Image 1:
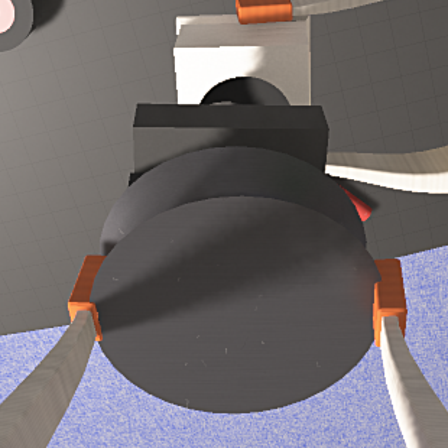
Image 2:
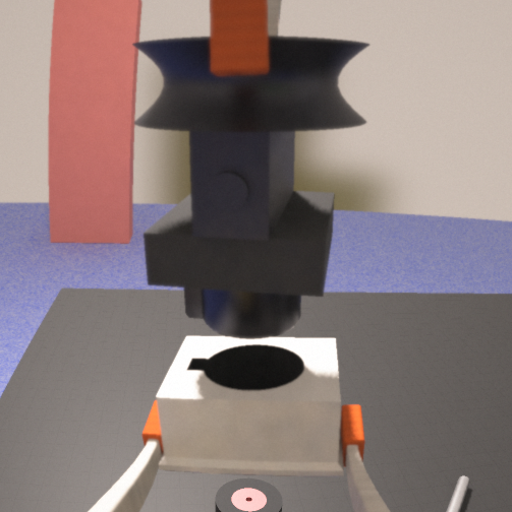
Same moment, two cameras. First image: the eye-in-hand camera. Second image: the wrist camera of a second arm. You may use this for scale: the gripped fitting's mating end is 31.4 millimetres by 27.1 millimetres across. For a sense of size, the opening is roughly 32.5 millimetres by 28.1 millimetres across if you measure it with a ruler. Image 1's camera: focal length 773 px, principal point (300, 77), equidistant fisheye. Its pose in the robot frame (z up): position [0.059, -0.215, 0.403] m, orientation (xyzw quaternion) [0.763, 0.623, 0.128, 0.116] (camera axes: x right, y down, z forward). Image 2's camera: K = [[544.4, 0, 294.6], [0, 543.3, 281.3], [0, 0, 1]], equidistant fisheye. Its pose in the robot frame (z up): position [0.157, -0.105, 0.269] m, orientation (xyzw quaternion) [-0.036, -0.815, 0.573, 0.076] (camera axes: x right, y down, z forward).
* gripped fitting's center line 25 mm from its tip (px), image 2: (250, 230)
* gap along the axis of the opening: 12.4 mm
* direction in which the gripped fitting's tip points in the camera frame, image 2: [-0.02, 0.92, 0.39]
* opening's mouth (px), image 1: (244, 120)
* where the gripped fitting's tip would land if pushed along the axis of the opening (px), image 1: (227, 123)
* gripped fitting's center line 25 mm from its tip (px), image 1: (228, 191)

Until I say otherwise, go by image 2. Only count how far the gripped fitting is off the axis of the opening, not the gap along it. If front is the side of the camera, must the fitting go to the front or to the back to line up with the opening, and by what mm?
To the front, 5.0 mm.

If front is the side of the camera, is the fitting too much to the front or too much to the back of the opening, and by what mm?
Too much to the back, 5.0 mm.
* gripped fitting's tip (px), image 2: (251, 317)

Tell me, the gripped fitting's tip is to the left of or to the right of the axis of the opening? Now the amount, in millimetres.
left, 0.2 mm

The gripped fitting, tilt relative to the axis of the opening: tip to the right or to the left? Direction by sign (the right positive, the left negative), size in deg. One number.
-1
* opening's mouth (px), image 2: (254, 365)

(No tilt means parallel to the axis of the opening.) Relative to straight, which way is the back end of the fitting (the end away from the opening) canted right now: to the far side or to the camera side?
Camera side

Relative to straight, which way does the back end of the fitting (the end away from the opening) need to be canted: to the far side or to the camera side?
Far side
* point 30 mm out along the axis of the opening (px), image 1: (241, 175)
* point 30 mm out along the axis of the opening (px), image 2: (250, 261)
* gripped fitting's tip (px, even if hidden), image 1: (225, 144)
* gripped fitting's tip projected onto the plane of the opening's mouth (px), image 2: (253, 357)

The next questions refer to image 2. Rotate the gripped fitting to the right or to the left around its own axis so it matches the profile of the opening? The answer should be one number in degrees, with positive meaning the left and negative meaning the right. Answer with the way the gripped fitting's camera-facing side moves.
-5

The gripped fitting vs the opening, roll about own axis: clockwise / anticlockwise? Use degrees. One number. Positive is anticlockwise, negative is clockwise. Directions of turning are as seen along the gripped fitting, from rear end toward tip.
-5
